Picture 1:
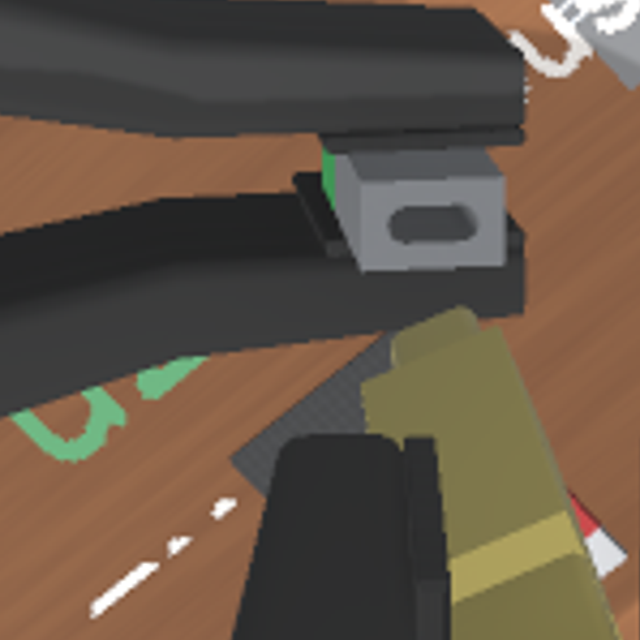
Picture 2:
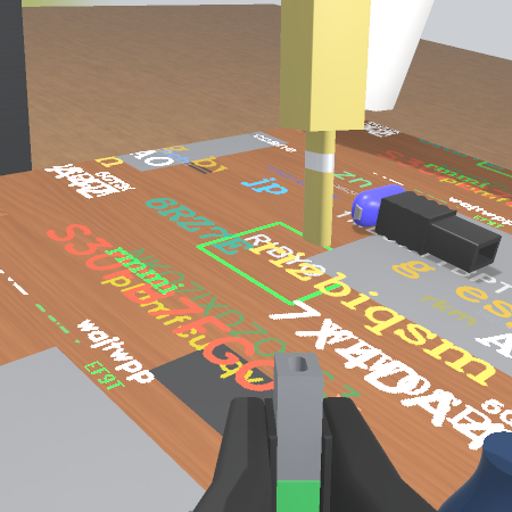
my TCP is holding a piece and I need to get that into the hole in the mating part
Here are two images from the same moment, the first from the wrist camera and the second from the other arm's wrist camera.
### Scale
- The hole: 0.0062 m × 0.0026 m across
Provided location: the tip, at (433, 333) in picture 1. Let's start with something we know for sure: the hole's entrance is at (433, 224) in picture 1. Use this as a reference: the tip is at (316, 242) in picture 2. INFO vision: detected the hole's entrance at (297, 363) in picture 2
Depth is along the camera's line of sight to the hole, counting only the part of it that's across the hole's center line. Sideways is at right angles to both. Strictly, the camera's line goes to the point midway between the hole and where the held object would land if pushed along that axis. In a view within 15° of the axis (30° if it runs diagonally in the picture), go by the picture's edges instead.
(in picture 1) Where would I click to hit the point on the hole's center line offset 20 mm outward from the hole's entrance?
(484, 311)

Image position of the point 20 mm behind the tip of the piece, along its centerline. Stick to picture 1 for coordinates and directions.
(464, 448)

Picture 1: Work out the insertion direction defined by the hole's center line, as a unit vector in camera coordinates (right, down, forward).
[-0.15, -0.18, 0.97]

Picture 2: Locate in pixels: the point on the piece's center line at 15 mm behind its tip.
(320, 124)

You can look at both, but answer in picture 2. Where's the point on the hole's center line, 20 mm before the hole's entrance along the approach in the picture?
(300, 223)

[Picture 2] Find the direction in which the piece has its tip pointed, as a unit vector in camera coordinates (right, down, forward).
[0.00, 0.95, 0.31]

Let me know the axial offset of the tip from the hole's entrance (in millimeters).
17.9

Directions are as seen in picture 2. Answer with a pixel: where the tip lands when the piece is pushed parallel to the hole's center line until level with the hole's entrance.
(312, 370)

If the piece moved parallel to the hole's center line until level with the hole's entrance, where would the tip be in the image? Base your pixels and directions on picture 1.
(392, 252)

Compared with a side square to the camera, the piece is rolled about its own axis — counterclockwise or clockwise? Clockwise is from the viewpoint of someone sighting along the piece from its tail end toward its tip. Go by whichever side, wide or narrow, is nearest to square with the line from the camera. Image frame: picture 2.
counterclockwise

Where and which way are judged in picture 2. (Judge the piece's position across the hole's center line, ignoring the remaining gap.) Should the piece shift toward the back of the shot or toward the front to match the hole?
Toward the back

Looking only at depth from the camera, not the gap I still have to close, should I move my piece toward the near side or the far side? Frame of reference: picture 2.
Toward the far side.

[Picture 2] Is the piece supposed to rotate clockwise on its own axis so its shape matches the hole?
yes

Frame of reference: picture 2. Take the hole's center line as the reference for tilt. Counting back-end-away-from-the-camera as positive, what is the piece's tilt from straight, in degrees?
-4 degrees
